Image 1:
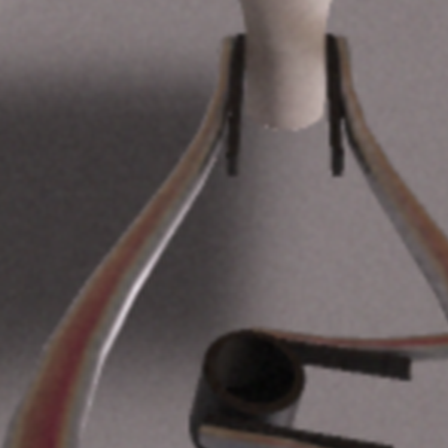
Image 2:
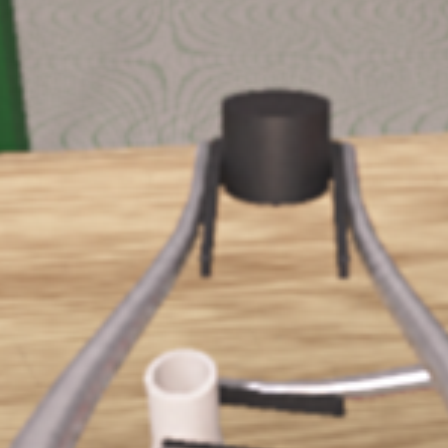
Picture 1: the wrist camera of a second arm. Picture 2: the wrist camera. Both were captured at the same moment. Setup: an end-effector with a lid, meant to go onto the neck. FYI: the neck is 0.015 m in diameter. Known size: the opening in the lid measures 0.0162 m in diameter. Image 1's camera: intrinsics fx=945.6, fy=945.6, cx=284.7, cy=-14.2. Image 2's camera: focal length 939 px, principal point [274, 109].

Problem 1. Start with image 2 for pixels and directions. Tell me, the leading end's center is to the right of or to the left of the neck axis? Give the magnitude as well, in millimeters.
Right, 21.1 mm

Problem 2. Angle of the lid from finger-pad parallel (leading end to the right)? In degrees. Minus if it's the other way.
+0.6

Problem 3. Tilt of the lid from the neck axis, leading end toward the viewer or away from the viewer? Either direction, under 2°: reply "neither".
Toward

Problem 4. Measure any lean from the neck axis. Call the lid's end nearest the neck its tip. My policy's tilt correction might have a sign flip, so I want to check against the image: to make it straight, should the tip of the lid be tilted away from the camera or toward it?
The tip should be tilted away from the camera.
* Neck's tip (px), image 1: [285, 110]
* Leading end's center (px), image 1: [255, 368]
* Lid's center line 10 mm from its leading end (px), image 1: [245, 404]
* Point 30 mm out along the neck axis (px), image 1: [285, 235]
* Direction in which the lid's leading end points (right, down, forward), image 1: [0.21, -0.88, -0.42]
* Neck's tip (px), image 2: [181, 373]
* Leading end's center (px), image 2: [276, 187]
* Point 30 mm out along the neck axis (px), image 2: [170, 259]
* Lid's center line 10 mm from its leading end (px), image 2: [276, 137]
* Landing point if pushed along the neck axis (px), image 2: [280, 370]
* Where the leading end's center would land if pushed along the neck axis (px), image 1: [251, 169]
